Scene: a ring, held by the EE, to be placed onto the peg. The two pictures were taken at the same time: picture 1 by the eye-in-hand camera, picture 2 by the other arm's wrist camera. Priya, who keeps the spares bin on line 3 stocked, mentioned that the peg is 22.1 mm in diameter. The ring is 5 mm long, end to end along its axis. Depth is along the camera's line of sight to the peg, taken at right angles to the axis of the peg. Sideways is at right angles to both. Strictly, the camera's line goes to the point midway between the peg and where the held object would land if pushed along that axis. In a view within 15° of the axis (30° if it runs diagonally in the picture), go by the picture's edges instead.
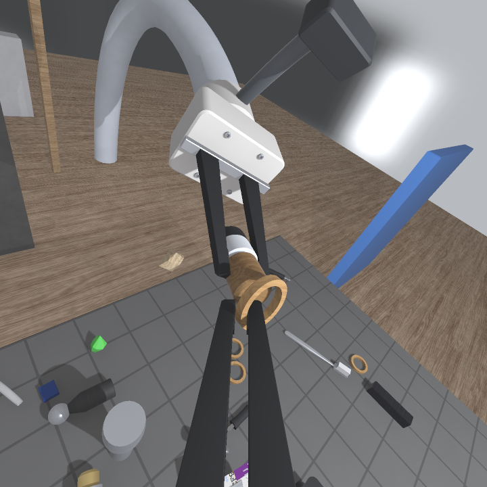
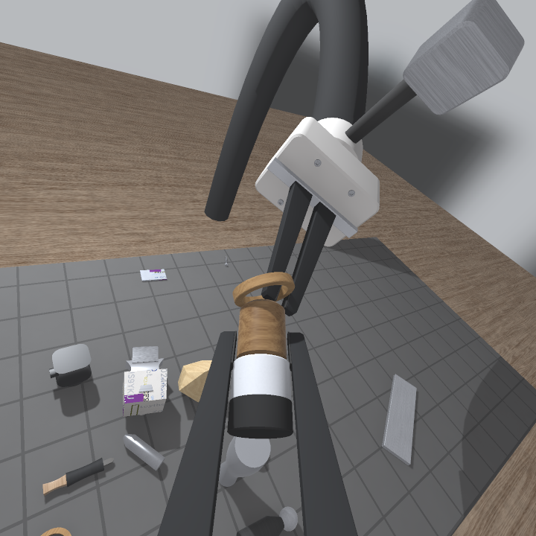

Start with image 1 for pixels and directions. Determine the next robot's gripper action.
Tilt the ring's rear end 18 degrees to the left and 7 degrees nearer to the camera, pivoting on its leading end. Shift the ring 1.1 mm to the left and 2.3 mm further from the camera. Then push it straight on.
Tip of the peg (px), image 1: [254, 295]
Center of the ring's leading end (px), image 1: [258, 300]
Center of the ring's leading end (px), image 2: [265, 295]
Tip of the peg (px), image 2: [262, 308]
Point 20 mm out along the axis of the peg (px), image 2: [263, 275]
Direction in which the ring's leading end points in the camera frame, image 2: [0.27, 0.87, -0.42]
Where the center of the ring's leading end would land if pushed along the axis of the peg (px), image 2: [265, 306]
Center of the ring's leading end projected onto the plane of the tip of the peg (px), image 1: [254, 292]
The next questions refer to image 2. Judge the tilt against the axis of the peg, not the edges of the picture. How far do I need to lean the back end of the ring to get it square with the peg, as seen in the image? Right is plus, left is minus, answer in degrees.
16°
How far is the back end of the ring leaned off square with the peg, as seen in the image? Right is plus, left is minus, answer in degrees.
-16°
